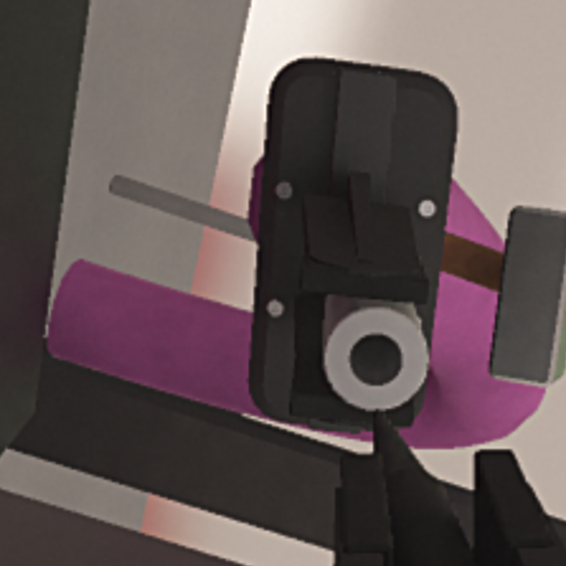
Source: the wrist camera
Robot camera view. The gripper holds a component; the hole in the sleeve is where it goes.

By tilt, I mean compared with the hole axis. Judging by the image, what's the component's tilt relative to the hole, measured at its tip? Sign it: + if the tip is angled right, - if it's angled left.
-3°

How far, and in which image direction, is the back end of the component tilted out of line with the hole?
3° to the right

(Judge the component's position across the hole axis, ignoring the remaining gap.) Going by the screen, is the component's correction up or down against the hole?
The correction is up on the screen.

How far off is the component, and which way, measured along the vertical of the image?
1.7 mm toward the bottom

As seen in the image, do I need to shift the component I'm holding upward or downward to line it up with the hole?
upward

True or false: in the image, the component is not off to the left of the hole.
False

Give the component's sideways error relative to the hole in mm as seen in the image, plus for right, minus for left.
-0.8 mm
